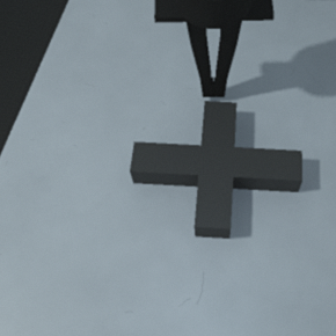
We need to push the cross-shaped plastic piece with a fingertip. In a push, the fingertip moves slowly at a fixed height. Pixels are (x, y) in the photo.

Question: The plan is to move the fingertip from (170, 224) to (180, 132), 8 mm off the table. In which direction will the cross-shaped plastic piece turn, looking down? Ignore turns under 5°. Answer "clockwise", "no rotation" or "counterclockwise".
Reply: clockwise

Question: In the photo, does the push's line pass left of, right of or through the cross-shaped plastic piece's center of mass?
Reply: Left of it
